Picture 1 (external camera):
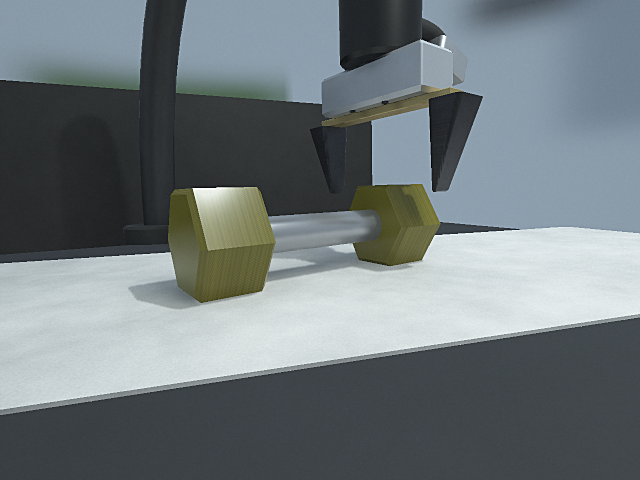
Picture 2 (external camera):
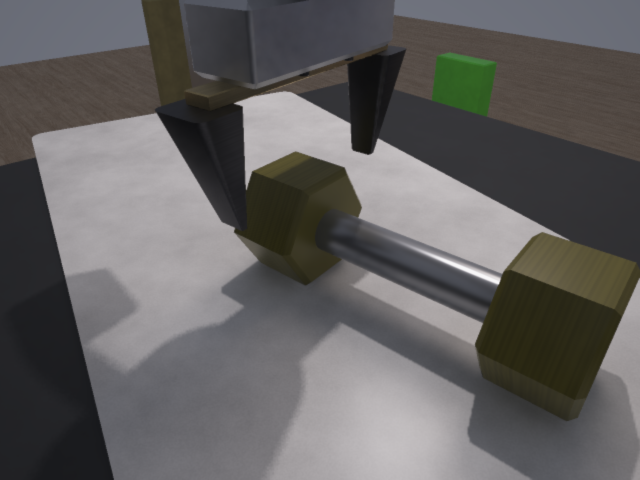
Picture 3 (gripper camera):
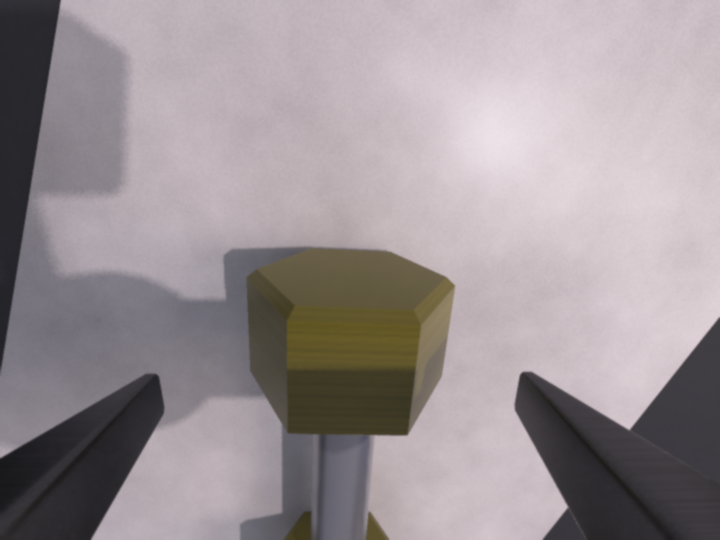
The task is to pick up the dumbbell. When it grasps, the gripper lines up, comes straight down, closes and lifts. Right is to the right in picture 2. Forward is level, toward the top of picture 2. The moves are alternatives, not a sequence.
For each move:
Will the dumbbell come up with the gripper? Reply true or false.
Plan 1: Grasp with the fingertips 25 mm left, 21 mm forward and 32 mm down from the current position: false
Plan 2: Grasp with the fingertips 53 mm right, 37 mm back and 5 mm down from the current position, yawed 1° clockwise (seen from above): false
